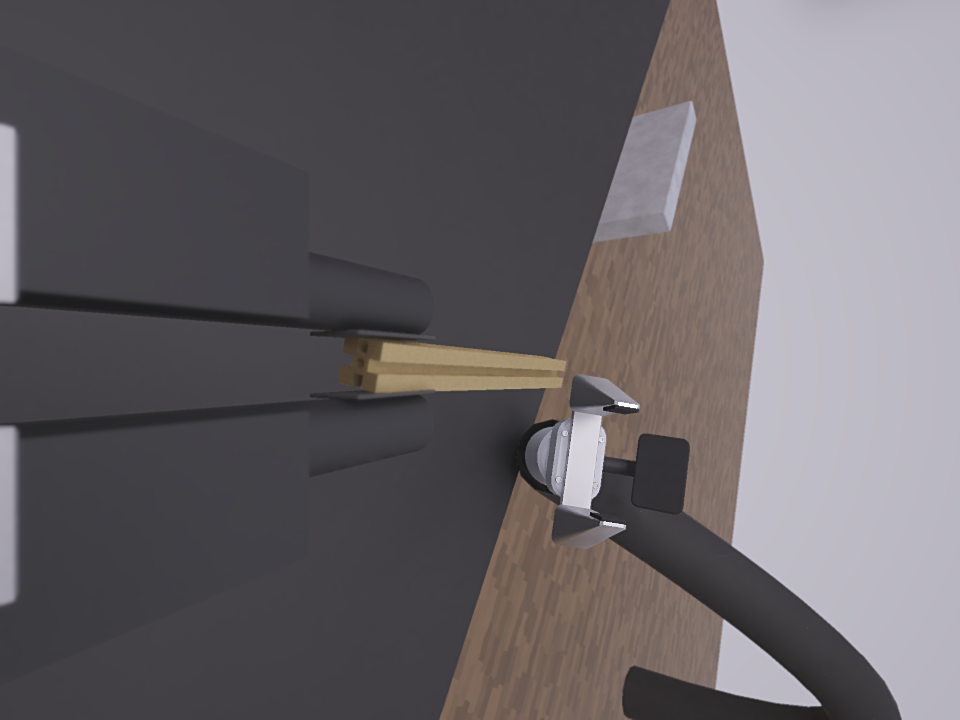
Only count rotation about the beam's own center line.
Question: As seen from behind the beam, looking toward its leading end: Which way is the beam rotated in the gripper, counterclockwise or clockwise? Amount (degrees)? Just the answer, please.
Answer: Clockwise, 11°
